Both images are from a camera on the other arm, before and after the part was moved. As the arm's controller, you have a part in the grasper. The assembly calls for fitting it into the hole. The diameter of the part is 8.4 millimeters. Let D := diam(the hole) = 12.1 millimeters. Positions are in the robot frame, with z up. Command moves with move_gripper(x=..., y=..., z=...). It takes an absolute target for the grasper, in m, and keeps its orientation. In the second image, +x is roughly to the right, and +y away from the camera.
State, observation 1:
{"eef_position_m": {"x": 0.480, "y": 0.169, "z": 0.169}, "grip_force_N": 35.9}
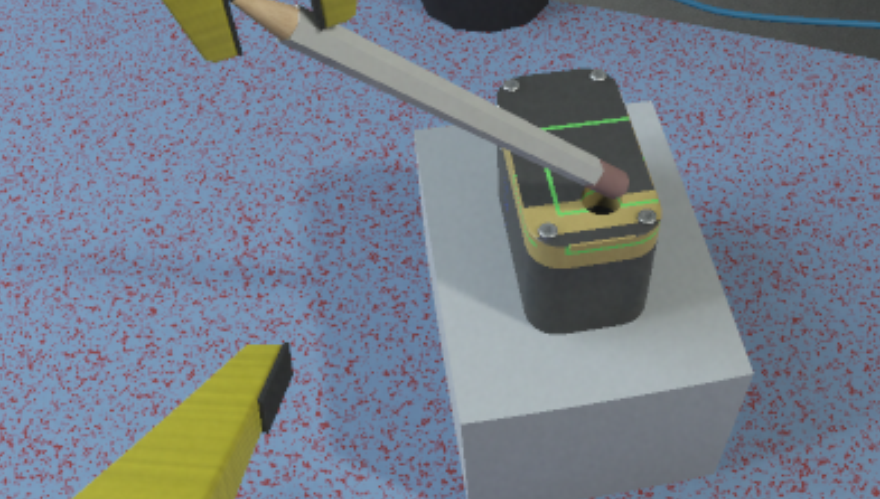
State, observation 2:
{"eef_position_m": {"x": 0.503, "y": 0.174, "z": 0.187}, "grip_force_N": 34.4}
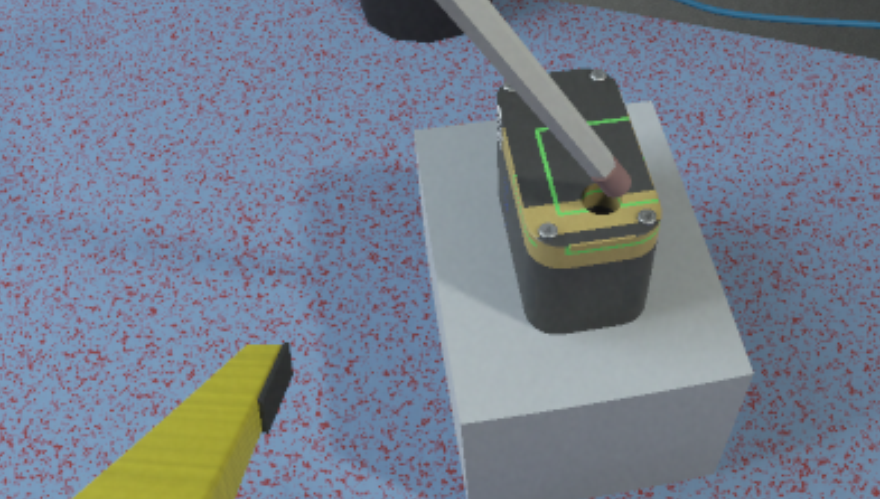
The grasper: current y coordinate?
0.174 m

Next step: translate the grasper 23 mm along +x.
move_gripper(x=0.526, y=0.174, z=0.187)

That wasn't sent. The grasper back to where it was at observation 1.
move_gripper(x=0.480, y=0.169, z=0.169)
